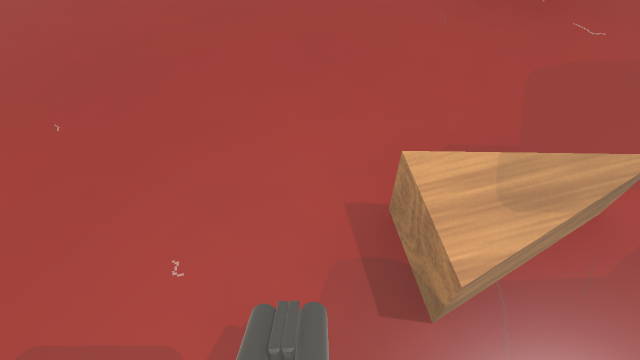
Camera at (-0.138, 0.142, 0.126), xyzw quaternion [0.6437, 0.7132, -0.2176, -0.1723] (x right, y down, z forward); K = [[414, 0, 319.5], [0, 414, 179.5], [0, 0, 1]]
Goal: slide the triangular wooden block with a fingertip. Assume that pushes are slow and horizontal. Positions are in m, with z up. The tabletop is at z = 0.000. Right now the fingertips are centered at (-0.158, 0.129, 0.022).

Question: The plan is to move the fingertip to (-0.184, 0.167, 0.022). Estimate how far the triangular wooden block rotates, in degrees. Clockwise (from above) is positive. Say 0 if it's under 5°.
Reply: 0

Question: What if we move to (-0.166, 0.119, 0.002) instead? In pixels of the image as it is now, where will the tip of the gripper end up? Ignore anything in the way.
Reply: (266, 318)

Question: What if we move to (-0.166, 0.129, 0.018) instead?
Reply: (296, 307)

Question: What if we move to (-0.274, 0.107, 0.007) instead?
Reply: (283, 54)
